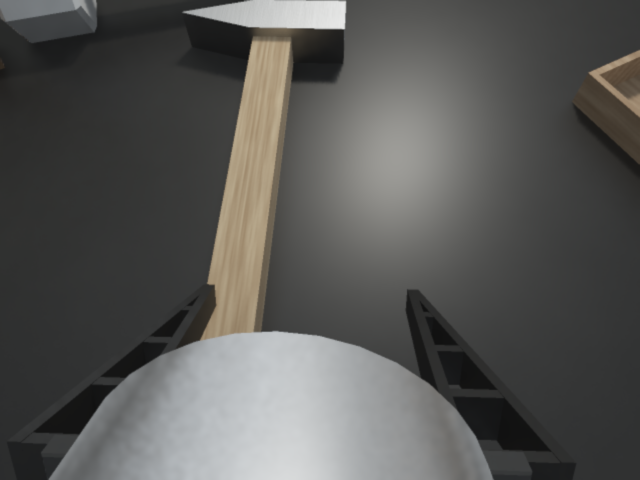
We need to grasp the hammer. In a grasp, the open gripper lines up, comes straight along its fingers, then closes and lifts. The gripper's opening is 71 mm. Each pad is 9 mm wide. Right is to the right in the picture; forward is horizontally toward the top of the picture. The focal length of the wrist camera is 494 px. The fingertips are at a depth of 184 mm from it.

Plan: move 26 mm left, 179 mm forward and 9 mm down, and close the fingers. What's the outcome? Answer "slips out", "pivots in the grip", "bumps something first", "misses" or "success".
misses

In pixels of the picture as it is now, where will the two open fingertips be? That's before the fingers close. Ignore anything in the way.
(206, 10) and (330, 11)
